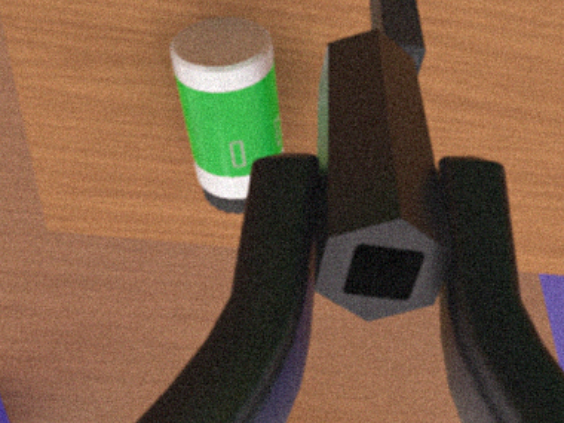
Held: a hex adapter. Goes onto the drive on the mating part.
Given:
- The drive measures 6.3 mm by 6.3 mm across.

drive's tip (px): [400, 66]
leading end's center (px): [365, 71]
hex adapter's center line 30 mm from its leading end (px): [378, 212]
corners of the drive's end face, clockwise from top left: [387, 47], [422, 54], [412, 84], [378, 78]
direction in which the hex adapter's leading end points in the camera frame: [-0.07, -0.59, 0.80]
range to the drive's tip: 10.6 cm
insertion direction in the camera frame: [-0.06, -0.61, 0.79]
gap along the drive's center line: 4.5 mm
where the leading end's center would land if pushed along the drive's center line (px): [365, 55]
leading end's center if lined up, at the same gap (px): [402, 82]

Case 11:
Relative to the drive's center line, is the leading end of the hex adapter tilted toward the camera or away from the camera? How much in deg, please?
away, 1°

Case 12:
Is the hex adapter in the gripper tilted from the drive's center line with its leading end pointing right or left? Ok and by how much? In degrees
left, 1°

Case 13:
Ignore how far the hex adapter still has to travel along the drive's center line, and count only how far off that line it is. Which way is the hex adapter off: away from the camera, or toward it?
toward

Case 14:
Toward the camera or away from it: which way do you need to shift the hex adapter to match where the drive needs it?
Away
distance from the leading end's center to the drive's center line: 5.4 mm
